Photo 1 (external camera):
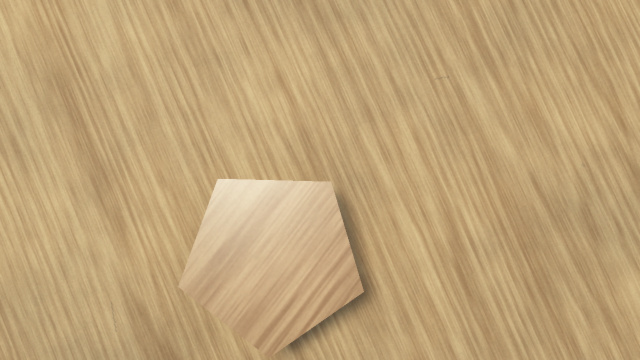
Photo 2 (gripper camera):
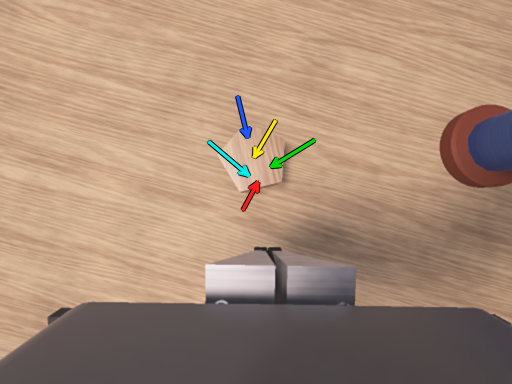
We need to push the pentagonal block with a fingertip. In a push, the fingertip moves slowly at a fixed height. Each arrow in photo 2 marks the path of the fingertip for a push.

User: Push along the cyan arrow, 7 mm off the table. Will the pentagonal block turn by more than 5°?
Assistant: Yes
